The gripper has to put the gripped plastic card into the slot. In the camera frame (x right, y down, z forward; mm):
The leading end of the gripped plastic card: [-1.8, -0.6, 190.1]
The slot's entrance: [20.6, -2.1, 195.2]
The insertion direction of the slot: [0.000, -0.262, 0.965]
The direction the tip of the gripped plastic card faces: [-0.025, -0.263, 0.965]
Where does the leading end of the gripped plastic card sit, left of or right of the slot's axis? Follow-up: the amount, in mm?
left, 22.4 mm
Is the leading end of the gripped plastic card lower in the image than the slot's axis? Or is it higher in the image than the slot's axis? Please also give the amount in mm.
lower, 0.1 mm
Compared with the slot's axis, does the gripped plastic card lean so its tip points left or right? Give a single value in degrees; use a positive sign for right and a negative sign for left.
-1.5
